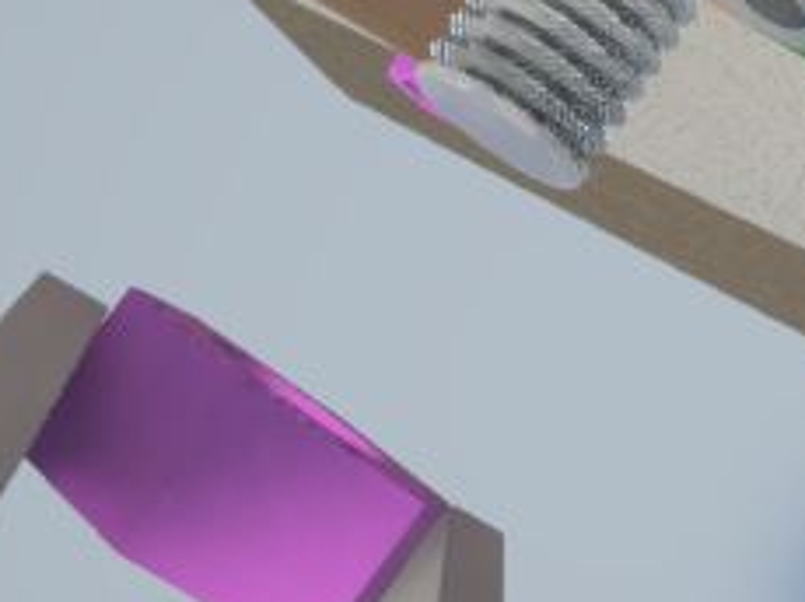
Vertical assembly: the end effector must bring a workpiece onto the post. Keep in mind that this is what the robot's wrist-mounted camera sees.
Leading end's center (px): (302,402)
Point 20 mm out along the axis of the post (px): (377,302)
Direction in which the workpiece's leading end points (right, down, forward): [0.59, -0.80, 0.09]
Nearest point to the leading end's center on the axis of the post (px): (307,404)
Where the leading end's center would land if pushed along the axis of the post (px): (493,126)
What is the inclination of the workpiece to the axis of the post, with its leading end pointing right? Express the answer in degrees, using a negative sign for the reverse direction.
2
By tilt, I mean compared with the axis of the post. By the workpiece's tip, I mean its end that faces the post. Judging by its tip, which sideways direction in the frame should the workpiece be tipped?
Left
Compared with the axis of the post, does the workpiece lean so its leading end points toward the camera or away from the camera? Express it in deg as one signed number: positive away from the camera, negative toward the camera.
-1
